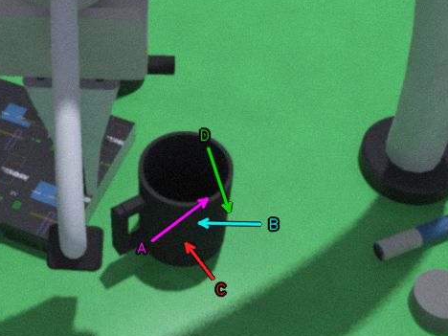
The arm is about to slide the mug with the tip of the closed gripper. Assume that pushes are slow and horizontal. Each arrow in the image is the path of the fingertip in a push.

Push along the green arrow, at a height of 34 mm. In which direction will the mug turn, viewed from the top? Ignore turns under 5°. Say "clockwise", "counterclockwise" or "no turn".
clockwise

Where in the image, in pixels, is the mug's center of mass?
(177, 207)

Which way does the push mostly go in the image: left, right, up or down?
down
